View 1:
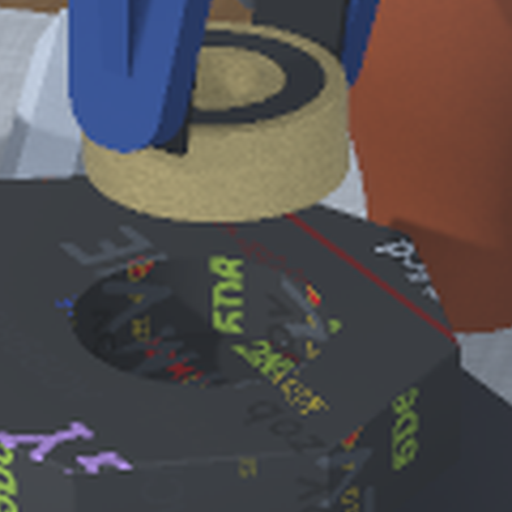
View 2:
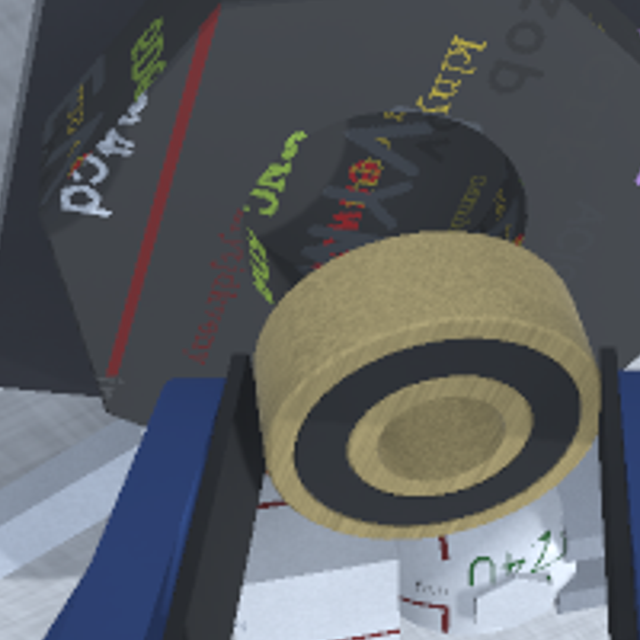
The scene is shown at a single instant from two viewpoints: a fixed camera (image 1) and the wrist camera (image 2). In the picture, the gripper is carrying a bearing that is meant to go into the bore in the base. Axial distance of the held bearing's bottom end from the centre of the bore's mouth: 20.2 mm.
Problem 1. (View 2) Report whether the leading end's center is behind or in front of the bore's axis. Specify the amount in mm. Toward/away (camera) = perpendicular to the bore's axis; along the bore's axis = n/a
3 mm in front
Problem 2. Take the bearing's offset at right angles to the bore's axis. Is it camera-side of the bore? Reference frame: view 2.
Yes.
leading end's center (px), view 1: [218, 161]
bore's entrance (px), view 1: [202, 319]
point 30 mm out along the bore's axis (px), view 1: [193, 72]
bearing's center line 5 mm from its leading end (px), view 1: [215, 119]
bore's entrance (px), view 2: [388, 232]
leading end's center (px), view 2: [420, 354]
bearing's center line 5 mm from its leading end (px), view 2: [430, 396]
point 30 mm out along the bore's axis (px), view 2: [446, 456]
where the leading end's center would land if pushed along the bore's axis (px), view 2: [383, 213]
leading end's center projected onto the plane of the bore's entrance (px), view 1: [223, 325]
